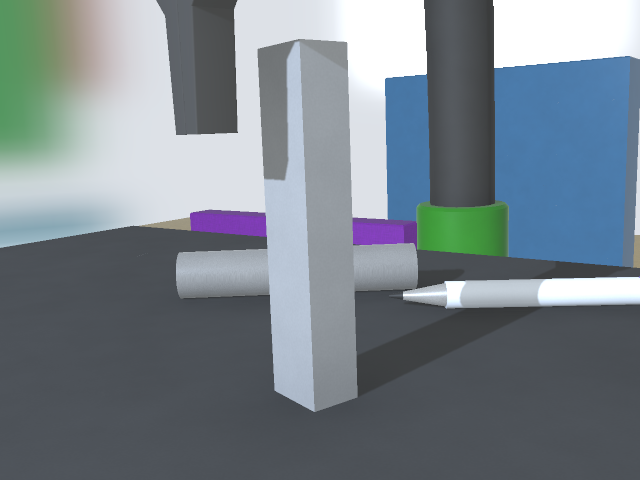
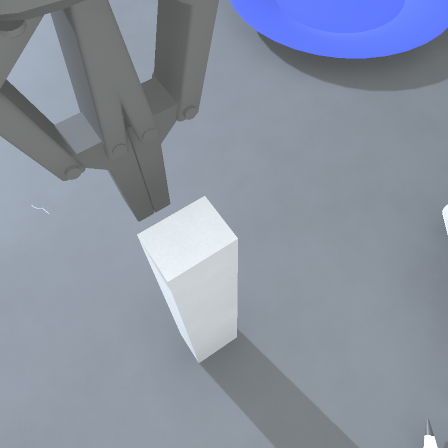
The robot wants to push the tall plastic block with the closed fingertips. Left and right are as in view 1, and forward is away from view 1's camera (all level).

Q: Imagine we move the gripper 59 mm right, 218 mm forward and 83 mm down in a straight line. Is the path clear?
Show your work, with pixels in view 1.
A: Path of the gripper's tip: [206, 133] to [359, 256]
Height above the table: 96 mm to 14 mm
After 25 mm, a finger hits the tall plastic block at [279, 43].
Answer: No
